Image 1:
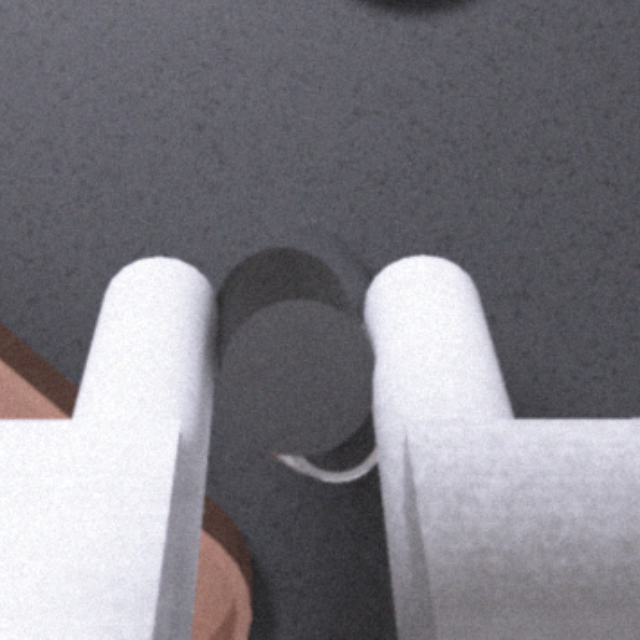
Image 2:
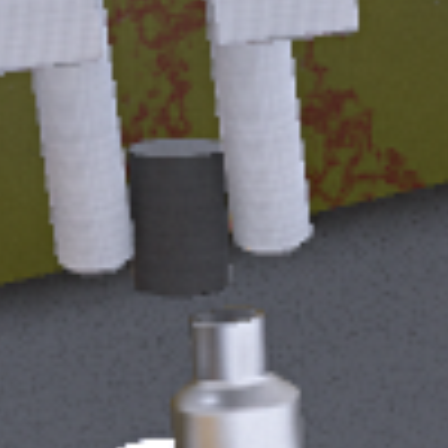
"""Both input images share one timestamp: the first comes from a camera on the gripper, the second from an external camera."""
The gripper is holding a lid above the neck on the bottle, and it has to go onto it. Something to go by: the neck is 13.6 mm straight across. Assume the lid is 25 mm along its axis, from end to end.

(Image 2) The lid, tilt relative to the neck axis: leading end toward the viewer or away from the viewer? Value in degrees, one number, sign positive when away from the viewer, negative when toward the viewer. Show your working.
If it were straight, the lid would be seen about 79° from end-on
It's seen about 76° from end-on
Its rear end leans 79 - 76 = 3° toward the viewer, so its leading end points away from the viewer
So: 3

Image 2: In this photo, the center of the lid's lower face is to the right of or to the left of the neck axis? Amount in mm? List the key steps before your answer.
Leading end at [181, 285], neck at [226, 315]
Gap along the axis ≈ 2.8 mm
Pushed straight on, it lands at [183, 301]
Its miss has a component of 41.0 px to the left
Scale that way ≈ 5.72 px/mm
Offset = 41.0 / 5.72 = 7.2 mm
So: Left, 7.2 mm

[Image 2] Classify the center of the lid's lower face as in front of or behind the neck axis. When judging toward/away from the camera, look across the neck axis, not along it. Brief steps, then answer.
Image 2: leading end at [181, 285], neck at [226, 315]
Image 1: leading end at [281, 314], neck at [336, 429]
Let g be the gap along the axis, d the offset away from image 2's camera, and s the offset to the right in image 2
s ≈ -7.2 mm
In image 2 it looks 5.8 mm out along the axis: 0.98 g + 0.2 d = 5.8
In image 1 it looks -14.8 mm out along the axis: 0.3 g - 0.94 d + 0.18 s = -14.8
Solving: g = 2.8 mm, d = 15.3 mm
So: Behind

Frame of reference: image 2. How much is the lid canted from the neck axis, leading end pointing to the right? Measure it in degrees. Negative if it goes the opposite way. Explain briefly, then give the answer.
Leading end at [181, 285]
20 mm back along its center line: [177, 174]
If it were straight, that would be at [170, 174]
The difference has a component of 6.9 px to the right
At about 5.63 px/mm, that's 6.9 / 5.63 = 1.2 mm
Its rear end leans asin(1.2 / 20) = 3° that way, so its leading end points to the left
So: -3
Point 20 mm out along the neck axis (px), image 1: [346, 484]
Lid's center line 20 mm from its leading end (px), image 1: [295, 363]
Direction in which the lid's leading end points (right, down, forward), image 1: [-0.06, -0.04, 1.00]
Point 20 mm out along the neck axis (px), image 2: [214, 200]
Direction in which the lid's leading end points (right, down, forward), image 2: [0.04, 1.00, 0.05]
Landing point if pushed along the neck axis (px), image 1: [281, 309]

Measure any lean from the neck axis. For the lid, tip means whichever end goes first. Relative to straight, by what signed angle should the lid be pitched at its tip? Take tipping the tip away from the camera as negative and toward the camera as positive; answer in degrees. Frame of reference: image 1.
-3°

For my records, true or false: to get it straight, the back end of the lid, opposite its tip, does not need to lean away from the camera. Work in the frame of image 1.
True
